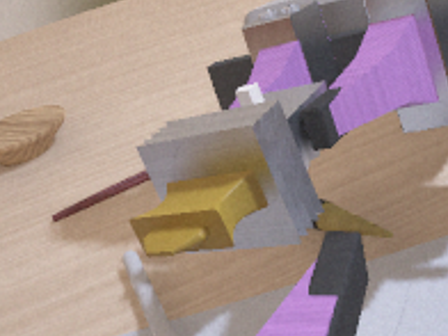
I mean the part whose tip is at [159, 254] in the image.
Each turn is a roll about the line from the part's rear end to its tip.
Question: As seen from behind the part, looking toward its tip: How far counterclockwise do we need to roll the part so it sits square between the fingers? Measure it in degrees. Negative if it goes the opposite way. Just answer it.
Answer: 0.0
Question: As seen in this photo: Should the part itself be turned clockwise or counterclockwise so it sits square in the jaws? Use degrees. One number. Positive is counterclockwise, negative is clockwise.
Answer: 0.0
